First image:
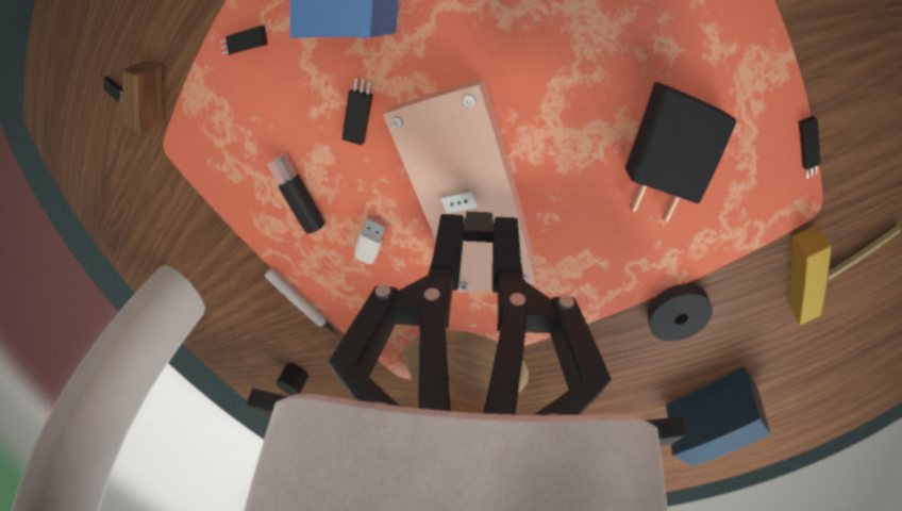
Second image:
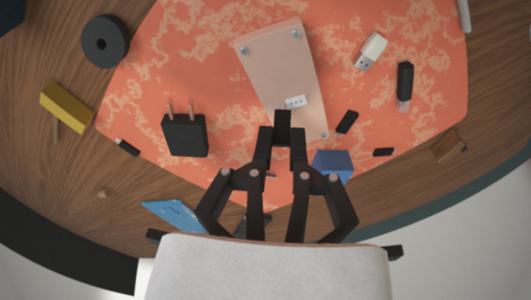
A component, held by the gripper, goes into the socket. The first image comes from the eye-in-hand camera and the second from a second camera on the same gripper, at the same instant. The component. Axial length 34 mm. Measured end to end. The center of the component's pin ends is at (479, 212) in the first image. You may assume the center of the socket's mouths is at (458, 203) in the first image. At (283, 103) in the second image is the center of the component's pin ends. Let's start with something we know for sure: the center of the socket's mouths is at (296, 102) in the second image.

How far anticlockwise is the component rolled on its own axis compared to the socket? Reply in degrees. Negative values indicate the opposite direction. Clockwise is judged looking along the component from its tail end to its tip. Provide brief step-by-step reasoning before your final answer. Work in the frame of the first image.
Across its tip, its midline runs from (470, 212) to (488, 213)
Matched to the socket, that would run from (470, 214) to (488, 210)
So it's rolled about 18° clockwise
Final answer: -18
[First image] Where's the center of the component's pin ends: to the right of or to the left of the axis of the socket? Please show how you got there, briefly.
Tip at (479, 212), socket at (458, 203)
Gap along the axis ≈ 3.3 mm
Pushed straight in, it lands at (480, 208)
Its miss has a component of 22.5 px to the right
Scale that way ≈ 2.15 px/mm
Offset = 22.5 / 2.15 = 10.5 mm
Final answer: Right
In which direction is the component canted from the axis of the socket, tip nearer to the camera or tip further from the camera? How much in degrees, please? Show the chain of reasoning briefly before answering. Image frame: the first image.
If it were straight, the component would be seen about 32° from end-on
It's seen about 15° from end-on
Its tail end leans 32 - 15 = 17° nearer to the camera, so its tip points further from the camera
Final answer: Further, 17°
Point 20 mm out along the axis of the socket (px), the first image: (449, 226)
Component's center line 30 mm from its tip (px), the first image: (478, 233)
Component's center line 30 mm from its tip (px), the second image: (281, 140)
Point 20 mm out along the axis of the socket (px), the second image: (300, 120)
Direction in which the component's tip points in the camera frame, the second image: [0.08, -0.92, 0.39]
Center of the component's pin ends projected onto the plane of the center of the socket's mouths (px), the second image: (282, 100)
